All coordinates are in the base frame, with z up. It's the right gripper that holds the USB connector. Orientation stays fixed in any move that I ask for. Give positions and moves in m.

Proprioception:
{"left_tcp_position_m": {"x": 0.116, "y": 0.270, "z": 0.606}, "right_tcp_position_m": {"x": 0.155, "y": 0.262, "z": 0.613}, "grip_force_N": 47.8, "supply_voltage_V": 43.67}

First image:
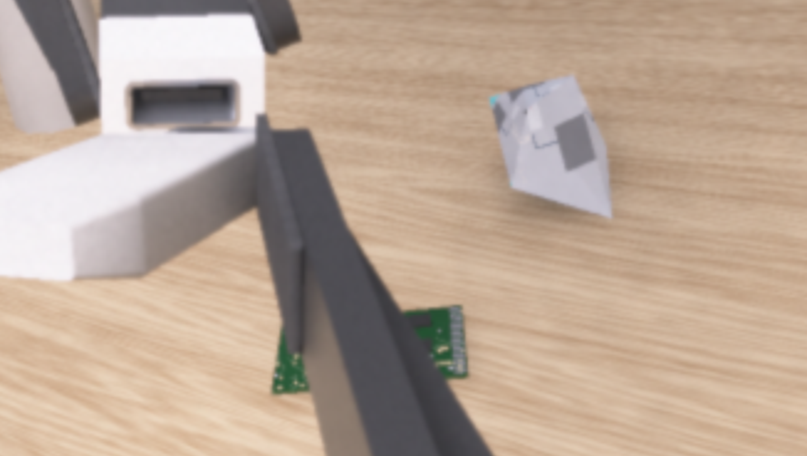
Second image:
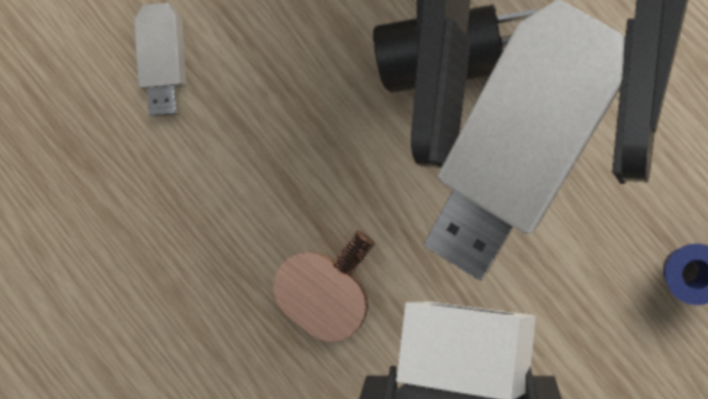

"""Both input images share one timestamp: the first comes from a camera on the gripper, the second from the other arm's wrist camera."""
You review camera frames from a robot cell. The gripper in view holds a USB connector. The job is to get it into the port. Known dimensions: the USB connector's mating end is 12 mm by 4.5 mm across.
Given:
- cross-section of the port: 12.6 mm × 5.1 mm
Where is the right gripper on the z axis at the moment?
0.613 m

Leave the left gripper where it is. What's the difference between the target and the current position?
{"x": 0.000, "y": 0.000, "z": 0.000}

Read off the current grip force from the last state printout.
47.8 N
